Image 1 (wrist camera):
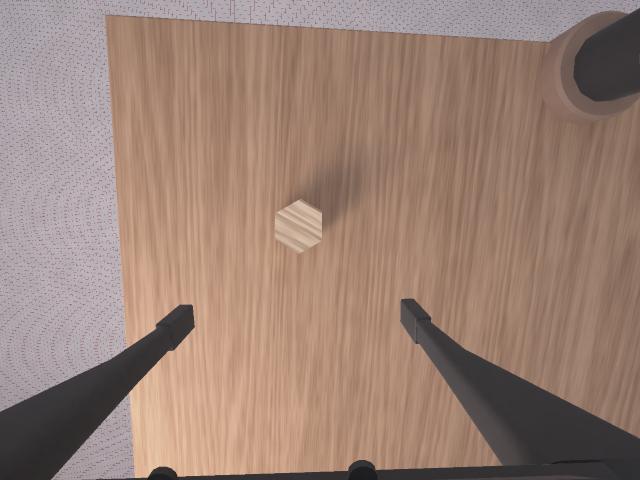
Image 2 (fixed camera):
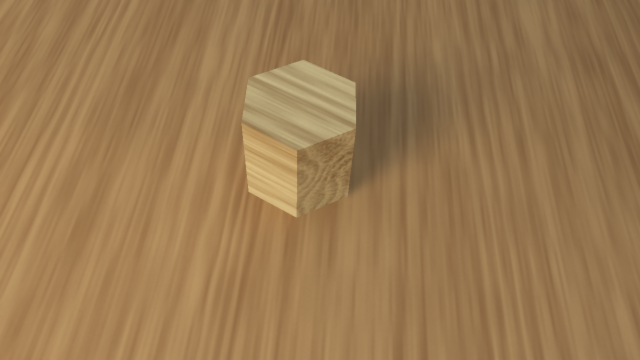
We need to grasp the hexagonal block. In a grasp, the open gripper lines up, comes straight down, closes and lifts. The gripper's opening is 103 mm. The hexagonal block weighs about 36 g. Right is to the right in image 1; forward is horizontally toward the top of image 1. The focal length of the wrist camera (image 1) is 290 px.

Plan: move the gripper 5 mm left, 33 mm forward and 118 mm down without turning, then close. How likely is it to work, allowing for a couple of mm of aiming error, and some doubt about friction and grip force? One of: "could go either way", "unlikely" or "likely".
likely

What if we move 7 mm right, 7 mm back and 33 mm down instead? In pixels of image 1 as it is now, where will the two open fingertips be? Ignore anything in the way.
(229, 303) and (395, 298)

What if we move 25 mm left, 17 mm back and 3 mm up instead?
(143, 351) and (350, 346)

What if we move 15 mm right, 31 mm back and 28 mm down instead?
(241, 343) and (409, 339)

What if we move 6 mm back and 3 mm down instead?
(197, 324) and (398, 318)
